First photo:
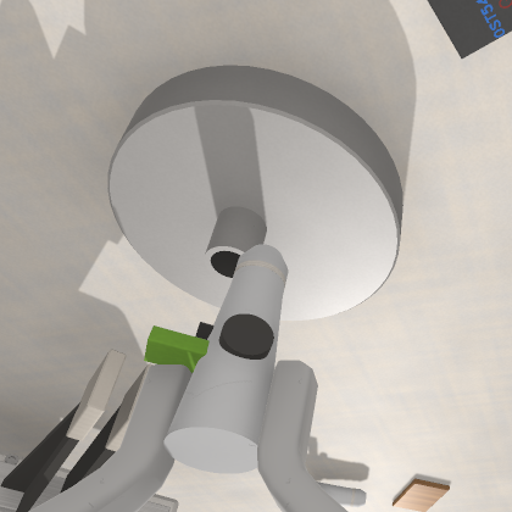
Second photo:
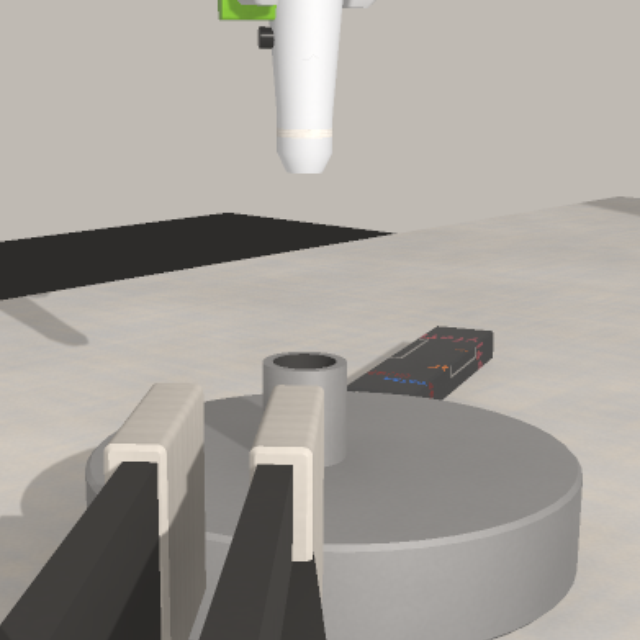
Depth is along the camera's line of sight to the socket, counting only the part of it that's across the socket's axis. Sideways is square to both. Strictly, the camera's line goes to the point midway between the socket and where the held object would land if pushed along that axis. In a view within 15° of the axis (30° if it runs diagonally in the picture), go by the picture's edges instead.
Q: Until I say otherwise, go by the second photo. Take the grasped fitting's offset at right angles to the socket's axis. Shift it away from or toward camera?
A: Toward
